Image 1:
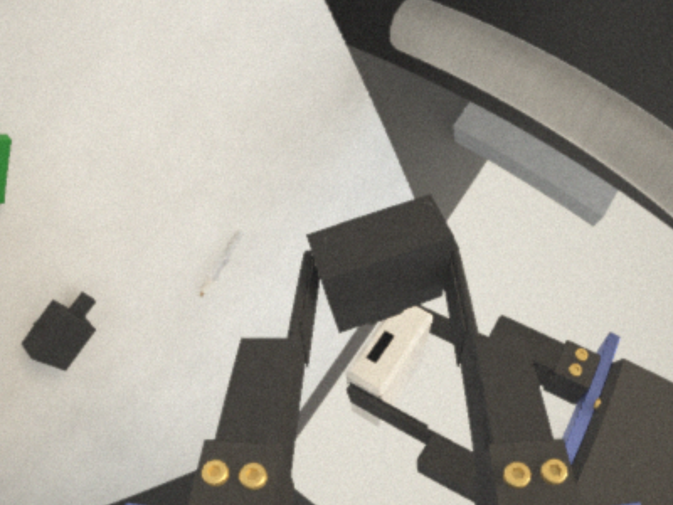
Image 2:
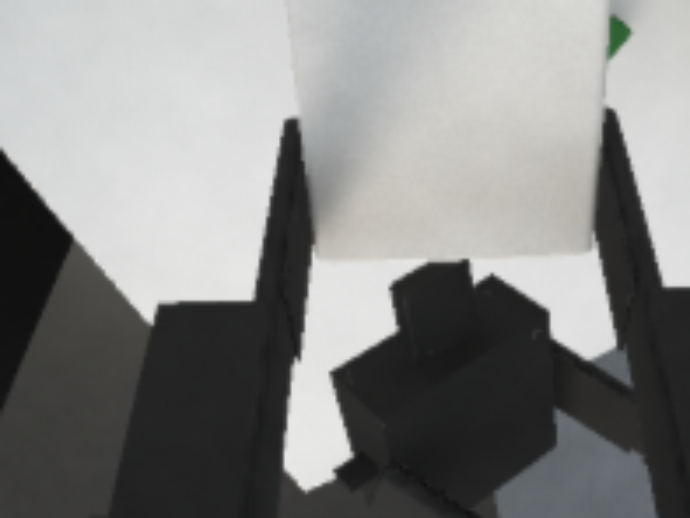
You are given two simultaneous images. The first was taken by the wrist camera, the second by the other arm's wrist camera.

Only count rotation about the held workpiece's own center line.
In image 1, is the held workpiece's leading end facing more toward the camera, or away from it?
away
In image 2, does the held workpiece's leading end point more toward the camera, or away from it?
toward
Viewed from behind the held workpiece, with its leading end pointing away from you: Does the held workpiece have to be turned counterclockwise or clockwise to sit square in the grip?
clockwise
